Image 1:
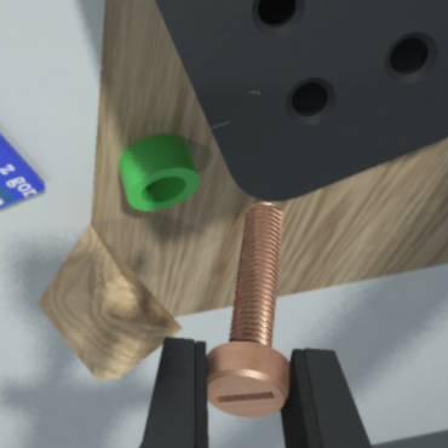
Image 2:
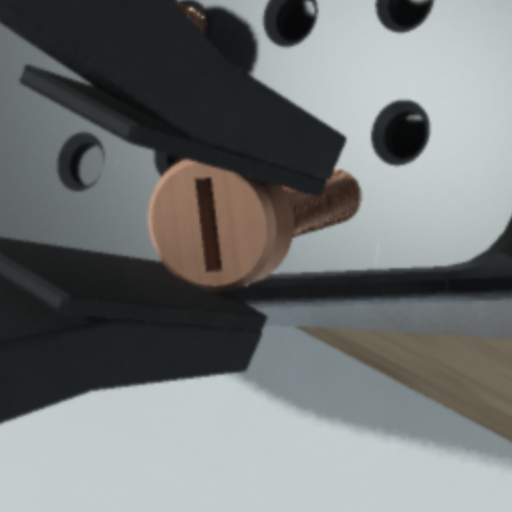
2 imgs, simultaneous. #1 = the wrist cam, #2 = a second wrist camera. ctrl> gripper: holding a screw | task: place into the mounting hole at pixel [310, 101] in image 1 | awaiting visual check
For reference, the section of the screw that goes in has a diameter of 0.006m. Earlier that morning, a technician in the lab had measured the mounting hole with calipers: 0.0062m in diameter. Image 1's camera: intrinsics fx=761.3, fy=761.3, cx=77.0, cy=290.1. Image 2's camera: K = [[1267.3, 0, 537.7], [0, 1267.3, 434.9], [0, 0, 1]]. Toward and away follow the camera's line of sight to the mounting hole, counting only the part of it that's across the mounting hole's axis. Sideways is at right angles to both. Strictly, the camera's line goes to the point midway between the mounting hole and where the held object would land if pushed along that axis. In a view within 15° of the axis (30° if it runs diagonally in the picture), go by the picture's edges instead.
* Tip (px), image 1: (264, 214)
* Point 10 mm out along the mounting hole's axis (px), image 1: (322, 122)
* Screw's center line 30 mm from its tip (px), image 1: (246, 372)
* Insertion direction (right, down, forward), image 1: [0.06, -0.54, 0.84]
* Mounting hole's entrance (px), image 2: (400, 132)
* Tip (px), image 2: (336, 195)
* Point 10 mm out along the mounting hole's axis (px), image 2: (361, 110)
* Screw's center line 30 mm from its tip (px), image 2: (227, 221)
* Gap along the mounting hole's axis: 22.9 mm
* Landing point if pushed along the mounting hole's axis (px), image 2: (431, 236)
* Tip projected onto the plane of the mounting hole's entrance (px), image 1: (246, 157)
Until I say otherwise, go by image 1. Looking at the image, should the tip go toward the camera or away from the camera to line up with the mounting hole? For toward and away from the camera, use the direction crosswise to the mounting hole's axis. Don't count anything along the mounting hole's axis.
Toward
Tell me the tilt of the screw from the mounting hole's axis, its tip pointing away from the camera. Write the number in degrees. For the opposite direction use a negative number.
-12
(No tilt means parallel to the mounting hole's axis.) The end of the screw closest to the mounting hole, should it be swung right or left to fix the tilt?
It should be swung left.
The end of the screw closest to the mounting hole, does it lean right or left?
It leans right.
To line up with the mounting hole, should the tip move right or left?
Right
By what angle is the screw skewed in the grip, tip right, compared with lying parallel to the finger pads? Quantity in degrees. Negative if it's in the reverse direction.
+6
